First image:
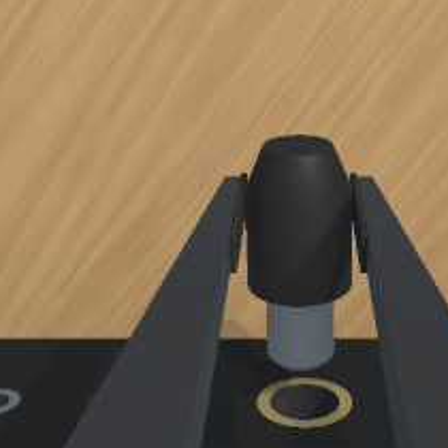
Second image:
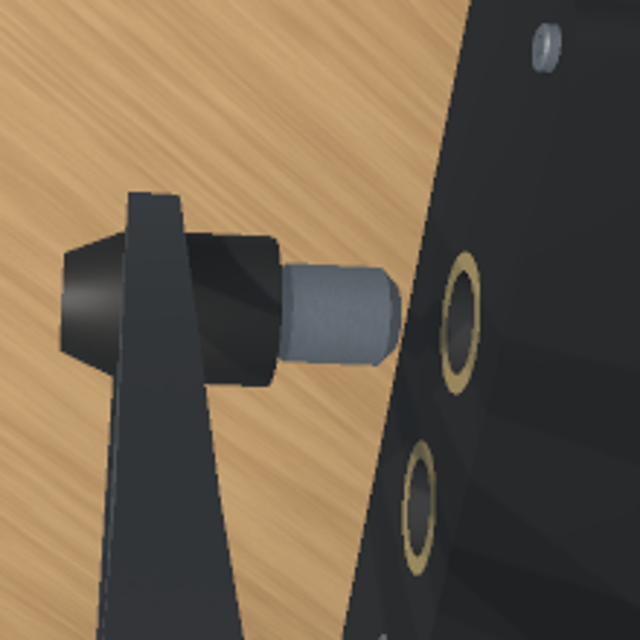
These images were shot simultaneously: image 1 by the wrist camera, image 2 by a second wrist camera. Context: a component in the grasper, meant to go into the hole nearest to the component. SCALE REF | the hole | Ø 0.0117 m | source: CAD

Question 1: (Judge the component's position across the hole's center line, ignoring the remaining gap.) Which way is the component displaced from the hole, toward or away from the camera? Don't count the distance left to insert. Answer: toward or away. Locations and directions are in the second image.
away
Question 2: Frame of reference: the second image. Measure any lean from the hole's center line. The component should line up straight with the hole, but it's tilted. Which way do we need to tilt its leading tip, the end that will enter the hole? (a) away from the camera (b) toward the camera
b
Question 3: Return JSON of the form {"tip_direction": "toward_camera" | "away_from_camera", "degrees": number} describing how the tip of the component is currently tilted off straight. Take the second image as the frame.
{"tip_direction": "away_from_camera", "degrees": 2.4}
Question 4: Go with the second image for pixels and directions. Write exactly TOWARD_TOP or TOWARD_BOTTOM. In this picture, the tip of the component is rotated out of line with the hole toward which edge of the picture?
TOWARD_TOP
